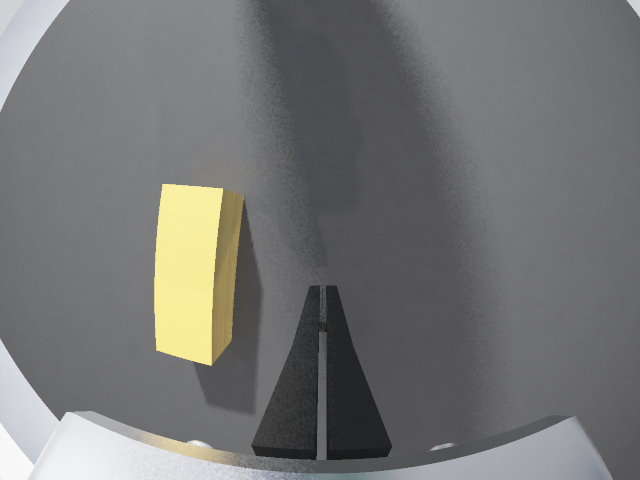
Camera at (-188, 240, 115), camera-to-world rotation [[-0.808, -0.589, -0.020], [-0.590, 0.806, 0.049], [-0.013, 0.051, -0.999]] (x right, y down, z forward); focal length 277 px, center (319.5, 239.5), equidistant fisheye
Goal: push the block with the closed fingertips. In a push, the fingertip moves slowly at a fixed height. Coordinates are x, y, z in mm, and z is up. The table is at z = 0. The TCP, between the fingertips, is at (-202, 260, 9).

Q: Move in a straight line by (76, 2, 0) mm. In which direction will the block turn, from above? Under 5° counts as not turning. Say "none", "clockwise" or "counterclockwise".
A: counterclockwise

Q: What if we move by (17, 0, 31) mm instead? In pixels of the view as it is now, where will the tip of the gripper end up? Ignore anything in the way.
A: (273, 279)
